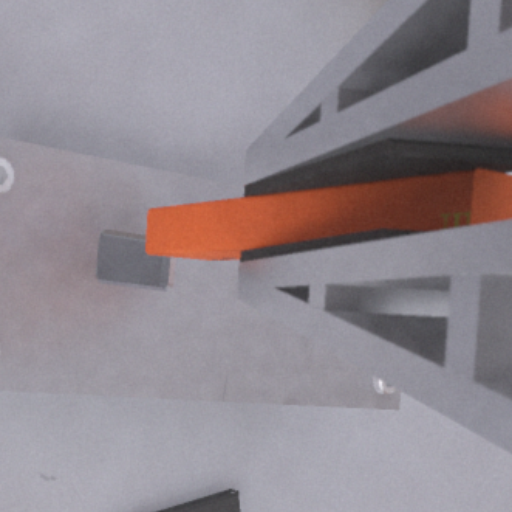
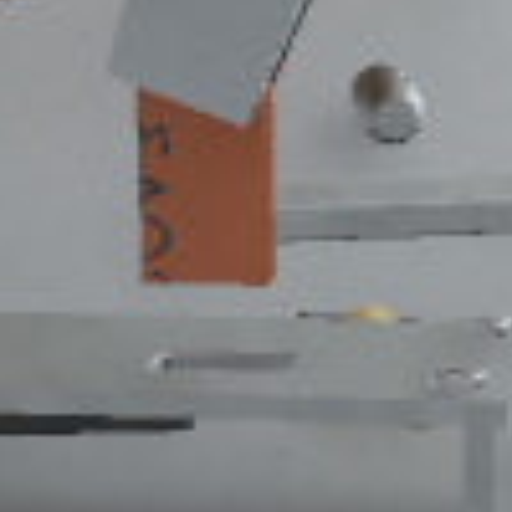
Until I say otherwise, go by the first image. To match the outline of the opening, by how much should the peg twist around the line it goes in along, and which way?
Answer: Clockwise, 2°.

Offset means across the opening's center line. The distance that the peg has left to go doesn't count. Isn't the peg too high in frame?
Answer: Yes

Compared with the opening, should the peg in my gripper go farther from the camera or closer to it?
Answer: It should go closer to the camera.

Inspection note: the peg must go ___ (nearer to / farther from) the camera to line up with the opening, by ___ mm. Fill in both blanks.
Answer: Nearer to, 1.0 mm
